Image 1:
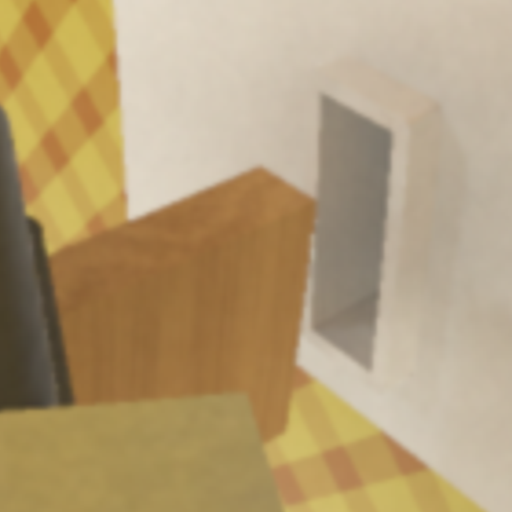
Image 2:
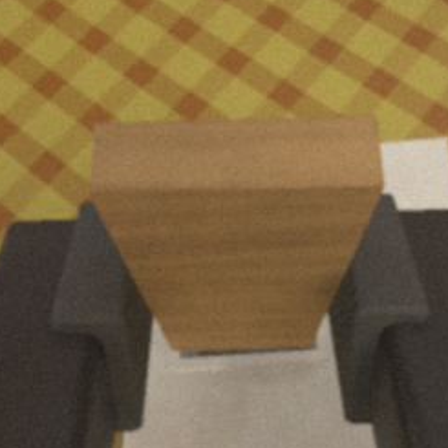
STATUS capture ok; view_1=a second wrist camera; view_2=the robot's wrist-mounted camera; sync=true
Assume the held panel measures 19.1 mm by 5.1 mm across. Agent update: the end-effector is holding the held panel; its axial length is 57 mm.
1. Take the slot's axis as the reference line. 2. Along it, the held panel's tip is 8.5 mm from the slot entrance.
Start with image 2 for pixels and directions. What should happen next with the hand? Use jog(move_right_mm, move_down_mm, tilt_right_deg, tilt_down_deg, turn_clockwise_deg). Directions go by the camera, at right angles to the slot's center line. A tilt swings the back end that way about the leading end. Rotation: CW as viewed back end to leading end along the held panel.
jog(0.3, -1.8, -4, -1, -1)
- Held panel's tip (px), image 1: (277, 303)
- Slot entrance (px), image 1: (348, 239)
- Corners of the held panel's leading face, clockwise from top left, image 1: (262, 164), (319, 199), (288, 430), (240, 391)
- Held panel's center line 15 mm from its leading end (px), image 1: (98, 392)
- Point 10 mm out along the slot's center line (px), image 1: (242, 295)
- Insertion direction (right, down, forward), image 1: [0.86, -0.40, 0.32]
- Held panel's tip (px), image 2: (241, 330)
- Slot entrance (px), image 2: (247, 331)
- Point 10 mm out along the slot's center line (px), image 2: (242, 315)
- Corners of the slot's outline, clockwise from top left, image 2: (178, 313), (313, 304), (318, 349), (179, 358)
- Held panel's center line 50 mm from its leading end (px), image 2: (237, 194)
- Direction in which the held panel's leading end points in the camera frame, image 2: [0.00, 0.41, 0.91]
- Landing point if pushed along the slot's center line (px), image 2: (245, 343)
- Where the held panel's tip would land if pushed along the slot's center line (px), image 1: (366, 255)
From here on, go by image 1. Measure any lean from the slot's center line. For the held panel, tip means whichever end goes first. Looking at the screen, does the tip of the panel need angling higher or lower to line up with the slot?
Higher
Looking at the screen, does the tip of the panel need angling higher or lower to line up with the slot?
Higher
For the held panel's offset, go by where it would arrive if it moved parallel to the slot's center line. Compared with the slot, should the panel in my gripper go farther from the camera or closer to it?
It should go farther from the camera.
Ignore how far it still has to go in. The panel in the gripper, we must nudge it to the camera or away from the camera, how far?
Away from the camera, 1 mm.
